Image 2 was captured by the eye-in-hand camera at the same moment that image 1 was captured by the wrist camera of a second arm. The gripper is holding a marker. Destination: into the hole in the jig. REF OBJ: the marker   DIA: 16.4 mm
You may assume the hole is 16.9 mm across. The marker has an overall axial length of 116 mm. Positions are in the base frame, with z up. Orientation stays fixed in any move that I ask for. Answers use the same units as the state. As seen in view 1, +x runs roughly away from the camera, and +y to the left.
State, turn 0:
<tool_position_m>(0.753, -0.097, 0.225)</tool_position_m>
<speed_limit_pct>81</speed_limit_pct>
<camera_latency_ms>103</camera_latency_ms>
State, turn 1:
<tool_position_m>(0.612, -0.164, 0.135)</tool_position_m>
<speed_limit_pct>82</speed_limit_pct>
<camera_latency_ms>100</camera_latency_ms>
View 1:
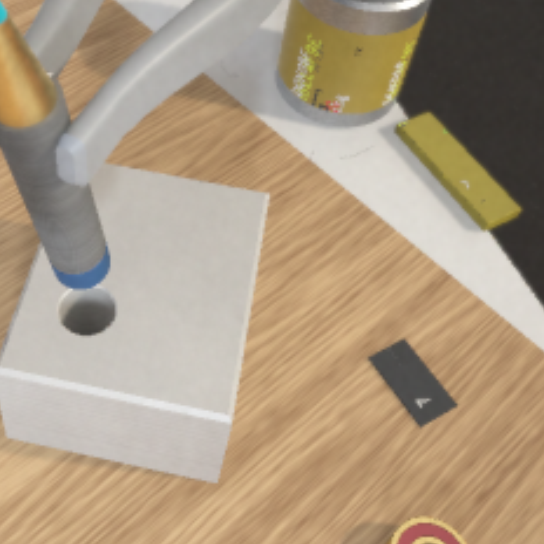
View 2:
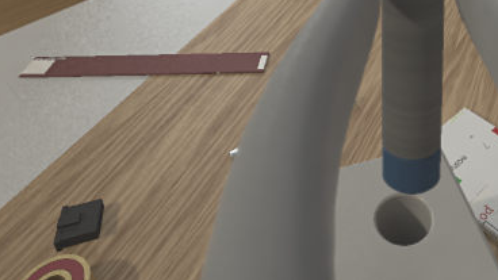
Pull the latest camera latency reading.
100 ms

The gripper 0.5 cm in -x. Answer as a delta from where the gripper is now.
(-0.005, 0.000, 0.000)

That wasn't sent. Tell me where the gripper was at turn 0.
(0.753, -0.097, 0.225)
